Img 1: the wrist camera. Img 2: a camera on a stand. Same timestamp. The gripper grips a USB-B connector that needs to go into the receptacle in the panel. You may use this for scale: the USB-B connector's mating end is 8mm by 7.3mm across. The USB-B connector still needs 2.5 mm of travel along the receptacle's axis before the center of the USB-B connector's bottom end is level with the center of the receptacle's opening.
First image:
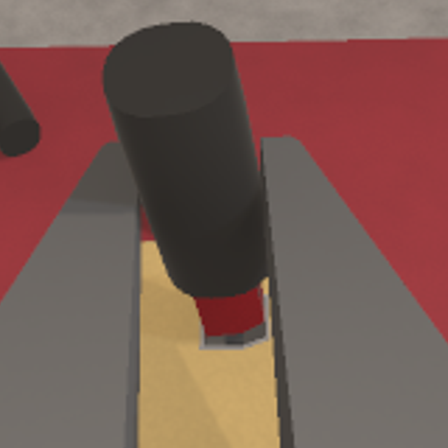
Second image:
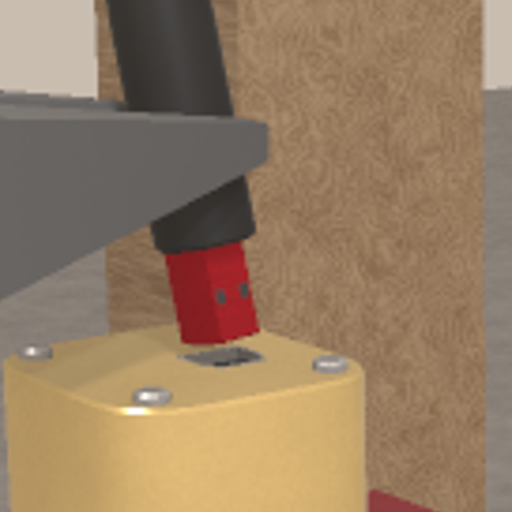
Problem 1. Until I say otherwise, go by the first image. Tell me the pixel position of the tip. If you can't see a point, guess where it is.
(234,305)
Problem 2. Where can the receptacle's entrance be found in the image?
(234,316)
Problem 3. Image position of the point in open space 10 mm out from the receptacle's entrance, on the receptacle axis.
(234,268)
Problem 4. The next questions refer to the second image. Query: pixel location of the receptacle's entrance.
(225,357)
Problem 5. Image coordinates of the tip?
(224,337)
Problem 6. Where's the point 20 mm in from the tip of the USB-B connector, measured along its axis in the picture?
(193,179)
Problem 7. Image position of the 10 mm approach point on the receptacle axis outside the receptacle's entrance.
(223,278)
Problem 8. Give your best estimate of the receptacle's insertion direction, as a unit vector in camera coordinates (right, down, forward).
[0.02, 0.97, 0.26]
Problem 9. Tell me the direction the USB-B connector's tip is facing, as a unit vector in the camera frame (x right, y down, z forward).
[0.18, 0.96, 0.20]
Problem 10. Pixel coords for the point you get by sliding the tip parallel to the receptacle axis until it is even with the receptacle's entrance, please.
(225,357)
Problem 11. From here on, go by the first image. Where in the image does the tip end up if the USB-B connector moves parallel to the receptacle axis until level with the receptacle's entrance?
(234,316)
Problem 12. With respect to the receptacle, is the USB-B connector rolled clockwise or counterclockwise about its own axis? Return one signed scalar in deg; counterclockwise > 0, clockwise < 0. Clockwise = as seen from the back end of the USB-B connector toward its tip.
2
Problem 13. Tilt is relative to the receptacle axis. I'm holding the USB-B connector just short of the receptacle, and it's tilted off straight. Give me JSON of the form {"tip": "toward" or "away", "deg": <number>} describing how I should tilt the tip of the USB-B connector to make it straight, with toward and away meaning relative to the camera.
{"tip": "toward", "deg": 6}
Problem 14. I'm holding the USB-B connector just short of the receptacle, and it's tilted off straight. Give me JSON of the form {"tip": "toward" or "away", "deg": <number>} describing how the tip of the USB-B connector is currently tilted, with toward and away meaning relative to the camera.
{"tip": "away", "deg": 6}
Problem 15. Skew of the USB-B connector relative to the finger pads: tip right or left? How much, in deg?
8 degrees right
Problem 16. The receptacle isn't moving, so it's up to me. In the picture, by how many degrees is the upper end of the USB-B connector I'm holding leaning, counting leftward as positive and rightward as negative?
8°
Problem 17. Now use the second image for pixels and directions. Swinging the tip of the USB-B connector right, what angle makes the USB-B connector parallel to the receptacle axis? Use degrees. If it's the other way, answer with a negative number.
-9
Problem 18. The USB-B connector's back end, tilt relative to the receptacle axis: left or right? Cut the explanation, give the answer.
Left
